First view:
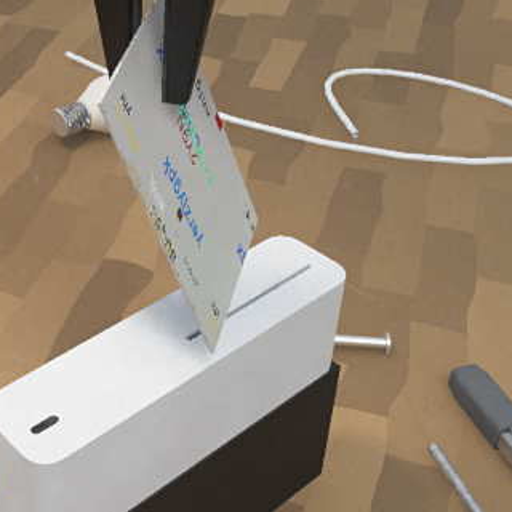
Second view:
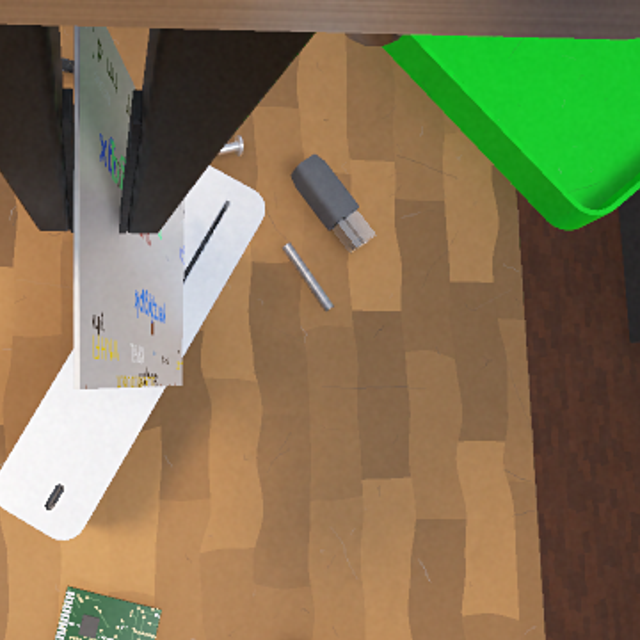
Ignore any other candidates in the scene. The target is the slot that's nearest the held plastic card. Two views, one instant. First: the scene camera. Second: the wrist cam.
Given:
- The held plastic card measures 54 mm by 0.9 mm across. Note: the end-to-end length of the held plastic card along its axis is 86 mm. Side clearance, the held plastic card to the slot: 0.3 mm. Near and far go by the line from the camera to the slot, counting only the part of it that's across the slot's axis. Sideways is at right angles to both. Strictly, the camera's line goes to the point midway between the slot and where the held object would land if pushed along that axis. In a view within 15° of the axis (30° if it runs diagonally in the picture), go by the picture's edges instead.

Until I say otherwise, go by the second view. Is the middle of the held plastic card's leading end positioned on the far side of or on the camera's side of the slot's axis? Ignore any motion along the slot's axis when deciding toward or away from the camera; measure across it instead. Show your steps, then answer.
The second view: lower end at [181, 289], slot at [186, 273]
The first view: lower end at [236, 283], slot at [252, 299]
Let g be the gap along the axis, d the offset away from the second view's camera, and s the offset to the right in the second view
s ≈ 1.0 mm
In the second view it looks -4.6 mm out along the axis: 0.39 g + 0.92 d - 0.01 s = -4.6
In the first view it looks 4.2 mm out along the axis: 0.77 g + 0.53 d - 0.35 s = 4.2
Solving: g = 13.2 mm, d = -10.6 mm
Answer: camera's side

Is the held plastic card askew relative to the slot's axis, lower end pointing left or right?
right

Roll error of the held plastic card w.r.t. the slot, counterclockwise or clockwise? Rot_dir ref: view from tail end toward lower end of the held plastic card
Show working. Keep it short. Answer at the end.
Across its lower end, its midline runs from [180, 380] to [183, 196]
Matched to the slot, that would run from [138, 369] to [228, 203]
So it's rolled about 29° counterclockwise
Answer: counterclockwise

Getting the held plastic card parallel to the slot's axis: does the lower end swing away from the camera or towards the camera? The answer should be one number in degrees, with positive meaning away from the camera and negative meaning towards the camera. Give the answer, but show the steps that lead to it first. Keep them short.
Lower end at [181, 289]
50 mm back along its center line: [140, 249]
If it were straight, that would be at [225, 199]
The difference has a component of 71.7 px towards the camera
At about 4.97 px/mm, that's 71.7 / 4.97 = 14.4 mm
Its tail end leans asin(14.4 / 50) = 17° that way, so its lower end points away from the camera
Answer: -17
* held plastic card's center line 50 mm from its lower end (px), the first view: [181, 150]
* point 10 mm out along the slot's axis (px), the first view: [255, 273]
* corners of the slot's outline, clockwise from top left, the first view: [188, 336], [307, 264], [311, 266], [191, 338]
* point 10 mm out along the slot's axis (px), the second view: [192, 260]
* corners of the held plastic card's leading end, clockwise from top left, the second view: [181, 196], [184, 196], [182, 380], [179, 380]
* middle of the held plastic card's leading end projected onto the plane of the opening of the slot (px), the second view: [174, 304]
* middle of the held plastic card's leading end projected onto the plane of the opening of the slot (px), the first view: [232, 317]
